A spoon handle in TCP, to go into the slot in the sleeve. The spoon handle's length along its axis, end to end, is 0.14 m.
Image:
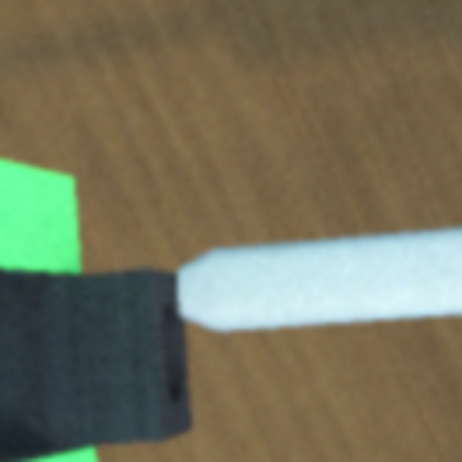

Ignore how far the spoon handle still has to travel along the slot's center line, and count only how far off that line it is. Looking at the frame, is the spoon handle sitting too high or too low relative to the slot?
Too high

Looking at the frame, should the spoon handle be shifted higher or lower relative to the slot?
Lower

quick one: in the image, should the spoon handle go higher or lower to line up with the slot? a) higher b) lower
b

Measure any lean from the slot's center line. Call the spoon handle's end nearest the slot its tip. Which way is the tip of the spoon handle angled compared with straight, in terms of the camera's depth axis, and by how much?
Toward the camera, 7°

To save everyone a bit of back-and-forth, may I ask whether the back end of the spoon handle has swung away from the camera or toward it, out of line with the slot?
Away

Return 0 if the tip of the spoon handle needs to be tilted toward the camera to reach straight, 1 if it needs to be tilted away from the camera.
1

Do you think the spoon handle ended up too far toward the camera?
No

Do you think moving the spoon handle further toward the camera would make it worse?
No

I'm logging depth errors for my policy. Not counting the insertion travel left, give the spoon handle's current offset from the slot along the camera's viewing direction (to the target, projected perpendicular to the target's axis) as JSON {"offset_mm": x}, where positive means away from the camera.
{"offset_mm": 4.7}
